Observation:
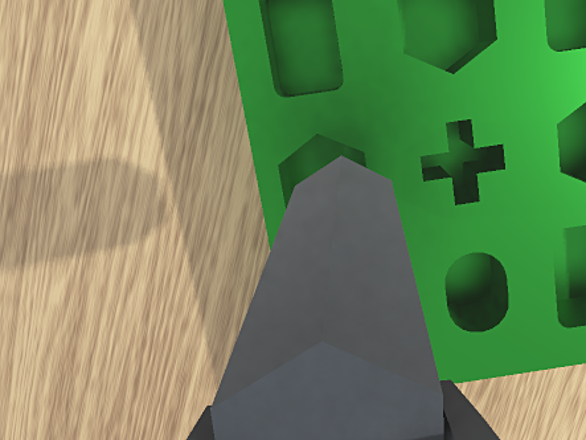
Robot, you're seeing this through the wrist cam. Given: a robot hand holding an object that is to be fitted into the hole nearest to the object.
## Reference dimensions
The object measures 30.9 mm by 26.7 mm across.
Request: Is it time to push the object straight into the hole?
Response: Not yet. Tilt the object's tail end 3° up in the image, pivoting on its tip. Twist it 5° counterclockwise, as seen from its tail end. Shift the object 6 mm left. Then slide it straight in.
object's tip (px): (345,209)
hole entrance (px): (325,183)
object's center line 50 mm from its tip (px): (341,275)
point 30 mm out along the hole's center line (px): (323,201)
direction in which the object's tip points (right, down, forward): [-0.03, -0.30, 0.95]
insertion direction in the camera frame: [-0.05, -0.24, 0.97]
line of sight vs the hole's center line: 10°
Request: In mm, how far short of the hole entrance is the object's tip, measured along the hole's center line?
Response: Hard to tell when looking along the axis: roughly 36 to 59 mm. A look from the side would help.
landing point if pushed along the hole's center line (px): (344,185)
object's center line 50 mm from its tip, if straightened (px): (347,262)
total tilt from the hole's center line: 4°
